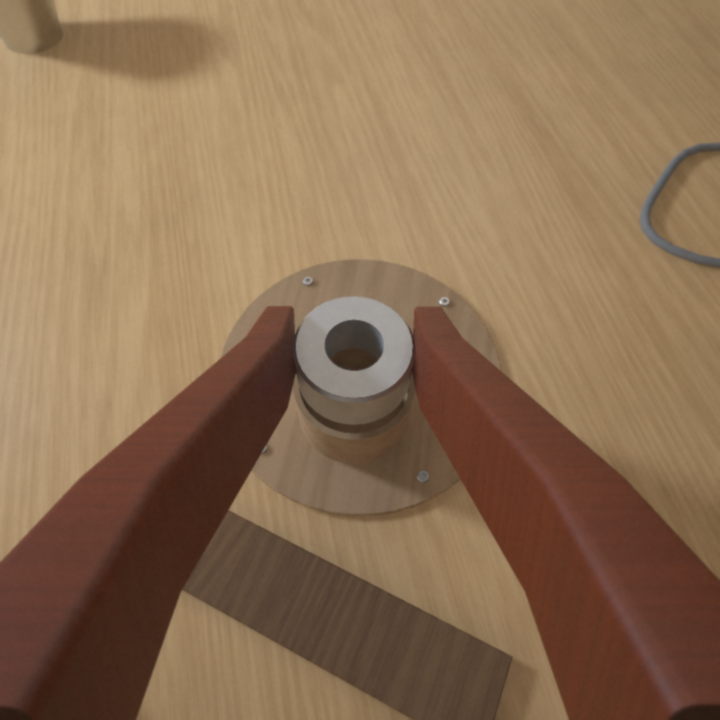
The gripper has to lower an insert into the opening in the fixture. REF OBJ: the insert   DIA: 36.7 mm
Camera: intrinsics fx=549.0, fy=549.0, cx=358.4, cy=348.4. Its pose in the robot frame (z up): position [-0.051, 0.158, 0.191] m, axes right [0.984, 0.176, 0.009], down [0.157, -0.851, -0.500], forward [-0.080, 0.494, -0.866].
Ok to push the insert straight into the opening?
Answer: Yes. It's lined up and straight, so guide it straight in.
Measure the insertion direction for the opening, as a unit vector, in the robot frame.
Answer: [0.00, 0.00, -1.00]
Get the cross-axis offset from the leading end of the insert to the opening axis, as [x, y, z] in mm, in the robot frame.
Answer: [0.1, 0.1, 0.0]
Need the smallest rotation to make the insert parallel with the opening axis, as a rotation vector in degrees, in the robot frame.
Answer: [0, 0, 0]
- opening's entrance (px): [354, 381]
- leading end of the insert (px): [353, 371]
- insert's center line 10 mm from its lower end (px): [354, 356]
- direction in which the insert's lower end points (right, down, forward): [-0.02, 0.50, 0.87]
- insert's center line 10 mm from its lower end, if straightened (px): [353, 356]
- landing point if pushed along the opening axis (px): [353, 381]
